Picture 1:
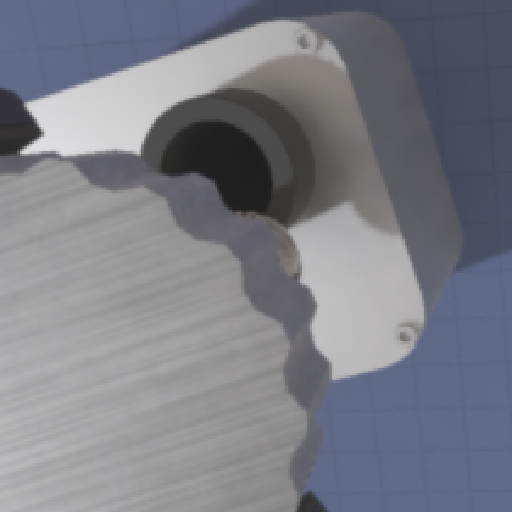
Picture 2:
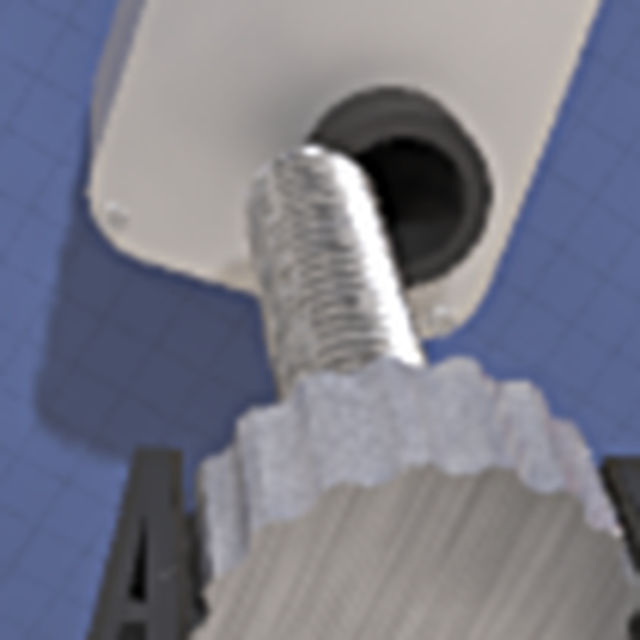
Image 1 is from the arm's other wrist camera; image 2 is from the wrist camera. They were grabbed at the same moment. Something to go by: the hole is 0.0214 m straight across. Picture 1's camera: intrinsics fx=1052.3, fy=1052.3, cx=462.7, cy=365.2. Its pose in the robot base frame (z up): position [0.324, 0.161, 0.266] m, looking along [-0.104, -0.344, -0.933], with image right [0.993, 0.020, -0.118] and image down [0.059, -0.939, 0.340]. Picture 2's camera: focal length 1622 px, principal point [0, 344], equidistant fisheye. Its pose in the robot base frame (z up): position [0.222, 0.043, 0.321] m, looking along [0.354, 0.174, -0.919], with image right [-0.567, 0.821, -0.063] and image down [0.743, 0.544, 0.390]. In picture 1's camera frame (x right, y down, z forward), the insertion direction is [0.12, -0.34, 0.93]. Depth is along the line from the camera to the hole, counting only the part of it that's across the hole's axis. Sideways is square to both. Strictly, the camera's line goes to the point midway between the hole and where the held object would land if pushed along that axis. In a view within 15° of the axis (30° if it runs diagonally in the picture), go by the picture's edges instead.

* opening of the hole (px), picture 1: [216, 179]
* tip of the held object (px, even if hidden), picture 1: [249, 266]
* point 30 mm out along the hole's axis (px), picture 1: [151, 212]
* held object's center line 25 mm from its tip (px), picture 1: [218, 289]
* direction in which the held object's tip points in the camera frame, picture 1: [0.00, -0.24, 0.97]
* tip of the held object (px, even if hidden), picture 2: [308, 206]
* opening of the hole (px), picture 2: [401, 201]
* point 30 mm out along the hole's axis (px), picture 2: [437, 267]
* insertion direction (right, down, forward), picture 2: [0.06, -0.39, 0.92]
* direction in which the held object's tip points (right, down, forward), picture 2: [0.04, -0.53, 0.85]
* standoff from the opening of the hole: 8.0 mm
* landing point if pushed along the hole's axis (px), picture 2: [302, 190]
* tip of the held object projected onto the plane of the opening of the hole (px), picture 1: [262, 255]

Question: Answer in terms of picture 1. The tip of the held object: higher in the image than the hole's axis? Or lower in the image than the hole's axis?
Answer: lower

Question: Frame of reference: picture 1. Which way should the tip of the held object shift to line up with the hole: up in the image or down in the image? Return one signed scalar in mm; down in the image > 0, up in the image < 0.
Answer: -14.0

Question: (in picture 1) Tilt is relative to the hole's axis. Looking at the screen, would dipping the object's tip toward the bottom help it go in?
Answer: No

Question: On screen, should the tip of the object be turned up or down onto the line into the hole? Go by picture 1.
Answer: up

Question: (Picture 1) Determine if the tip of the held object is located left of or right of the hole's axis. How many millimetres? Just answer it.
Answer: 7.8 mm right

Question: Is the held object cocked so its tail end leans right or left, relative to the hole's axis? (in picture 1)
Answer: right

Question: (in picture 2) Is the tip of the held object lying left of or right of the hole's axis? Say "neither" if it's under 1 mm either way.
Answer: left

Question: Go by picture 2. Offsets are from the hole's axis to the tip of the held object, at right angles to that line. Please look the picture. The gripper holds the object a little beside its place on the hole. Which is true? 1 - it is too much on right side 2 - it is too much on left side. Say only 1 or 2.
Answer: 2
